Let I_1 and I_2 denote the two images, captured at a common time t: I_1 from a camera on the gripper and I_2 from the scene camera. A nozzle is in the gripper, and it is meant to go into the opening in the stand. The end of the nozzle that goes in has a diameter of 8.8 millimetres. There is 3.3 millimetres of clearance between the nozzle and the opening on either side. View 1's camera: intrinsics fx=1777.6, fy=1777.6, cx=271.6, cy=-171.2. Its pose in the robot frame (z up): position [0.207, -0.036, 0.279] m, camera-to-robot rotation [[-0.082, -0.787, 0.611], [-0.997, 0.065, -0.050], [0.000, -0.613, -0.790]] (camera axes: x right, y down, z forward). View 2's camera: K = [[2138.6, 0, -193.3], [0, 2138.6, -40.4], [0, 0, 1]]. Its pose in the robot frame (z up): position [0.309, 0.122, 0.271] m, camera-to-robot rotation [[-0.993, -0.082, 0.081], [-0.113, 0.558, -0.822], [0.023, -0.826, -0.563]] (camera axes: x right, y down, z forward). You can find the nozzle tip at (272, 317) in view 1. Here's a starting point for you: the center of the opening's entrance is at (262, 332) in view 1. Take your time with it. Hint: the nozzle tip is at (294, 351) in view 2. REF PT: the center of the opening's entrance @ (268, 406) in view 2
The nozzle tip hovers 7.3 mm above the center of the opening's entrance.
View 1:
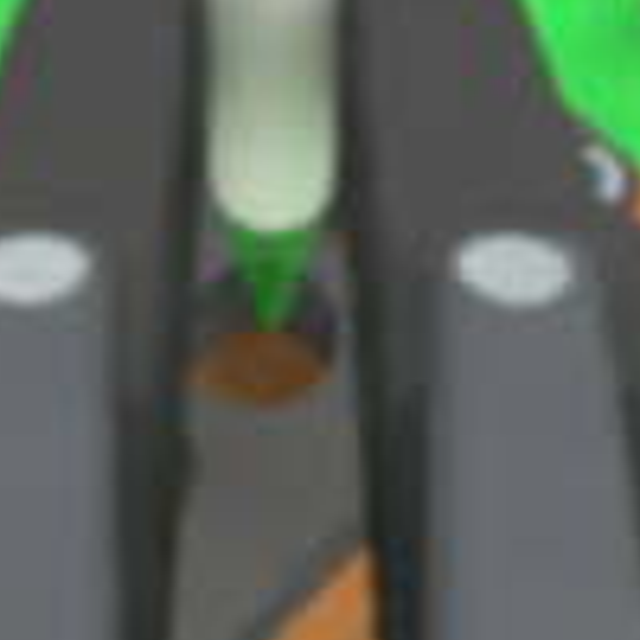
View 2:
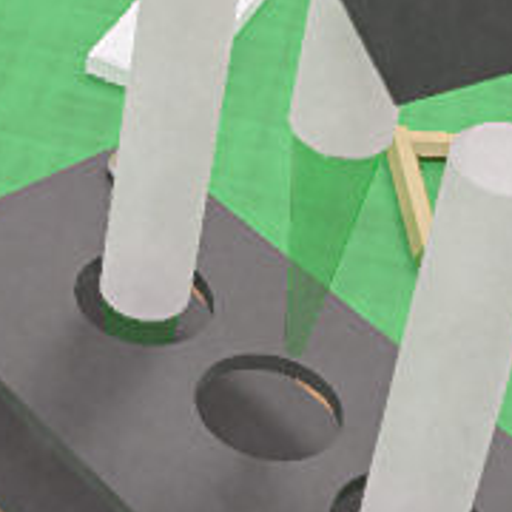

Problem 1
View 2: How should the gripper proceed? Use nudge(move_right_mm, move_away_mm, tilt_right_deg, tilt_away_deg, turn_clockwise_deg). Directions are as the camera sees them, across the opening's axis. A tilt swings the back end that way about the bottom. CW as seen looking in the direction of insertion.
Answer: nudge(-1.4, -1.1, 0, 0, 0)
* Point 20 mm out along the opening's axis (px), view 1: (261, 245)
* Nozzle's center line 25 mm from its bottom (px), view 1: (272, 200)
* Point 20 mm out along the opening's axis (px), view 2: (297, 262)
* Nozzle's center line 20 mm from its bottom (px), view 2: (325, 202)
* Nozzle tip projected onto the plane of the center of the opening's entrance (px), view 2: (283, 401)
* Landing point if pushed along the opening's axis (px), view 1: (272, 346)
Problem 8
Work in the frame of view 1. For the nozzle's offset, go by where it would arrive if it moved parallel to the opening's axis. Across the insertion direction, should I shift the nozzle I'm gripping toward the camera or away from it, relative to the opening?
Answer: I should shift it away from the camera.
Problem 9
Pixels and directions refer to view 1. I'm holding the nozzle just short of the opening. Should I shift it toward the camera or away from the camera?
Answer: I should shift it away from the camera.
